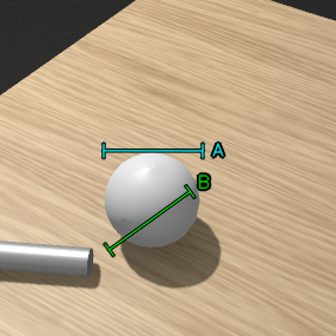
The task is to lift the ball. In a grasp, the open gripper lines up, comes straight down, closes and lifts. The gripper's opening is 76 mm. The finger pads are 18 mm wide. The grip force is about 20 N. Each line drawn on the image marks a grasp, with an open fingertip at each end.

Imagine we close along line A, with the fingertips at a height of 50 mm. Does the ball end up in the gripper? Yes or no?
No
